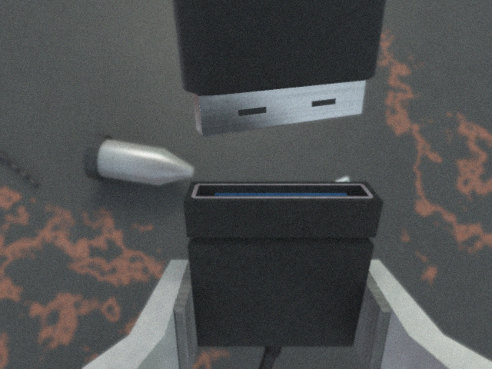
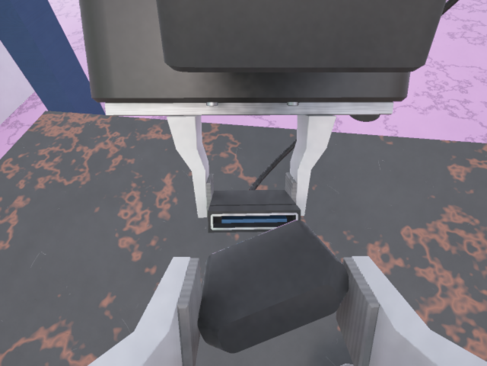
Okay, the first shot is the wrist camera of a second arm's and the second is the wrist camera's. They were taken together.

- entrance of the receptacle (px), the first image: (281, 190)
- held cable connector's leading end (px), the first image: (283, 122)
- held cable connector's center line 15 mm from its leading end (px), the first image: (285, 37)
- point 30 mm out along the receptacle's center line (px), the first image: (289, 25)
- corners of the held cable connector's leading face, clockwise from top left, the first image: (196, 130), (347, 110), (361, 114), (202, 137)
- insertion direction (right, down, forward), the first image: [0.00, 0.91, 0.42]
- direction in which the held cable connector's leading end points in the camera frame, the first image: [0.03, 0.90, 0.44]
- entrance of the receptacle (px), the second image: (254, 221)
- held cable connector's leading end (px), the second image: (256, 242)
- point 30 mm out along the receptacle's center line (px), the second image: (261, 251)
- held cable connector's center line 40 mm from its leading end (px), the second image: (273, 301)
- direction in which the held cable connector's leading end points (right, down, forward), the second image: [-0.07, -0.15, 0.99]
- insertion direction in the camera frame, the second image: [-0.04, -0.17, 0.98]
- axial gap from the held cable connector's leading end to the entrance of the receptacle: 0.013 m
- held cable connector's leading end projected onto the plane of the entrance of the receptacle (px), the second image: (253, 229)
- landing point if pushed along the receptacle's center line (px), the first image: (280, 183)
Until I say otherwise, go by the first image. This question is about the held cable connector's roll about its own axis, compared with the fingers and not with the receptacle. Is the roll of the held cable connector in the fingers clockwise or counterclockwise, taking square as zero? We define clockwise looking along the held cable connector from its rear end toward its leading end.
counterclockwise
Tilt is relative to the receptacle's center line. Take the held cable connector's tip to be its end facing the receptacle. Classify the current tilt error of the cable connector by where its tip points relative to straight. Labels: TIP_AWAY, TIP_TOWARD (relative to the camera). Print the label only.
TIP_AWAY
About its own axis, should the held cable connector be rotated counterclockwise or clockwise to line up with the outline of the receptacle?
clockwise
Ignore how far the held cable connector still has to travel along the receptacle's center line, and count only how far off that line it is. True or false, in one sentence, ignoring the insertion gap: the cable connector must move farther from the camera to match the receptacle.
False, it must not move farther from the camera.
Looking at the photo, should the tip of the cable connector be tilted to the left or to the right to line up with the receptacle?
To the left.
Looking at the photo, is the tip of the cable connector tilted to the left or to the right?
To the right.
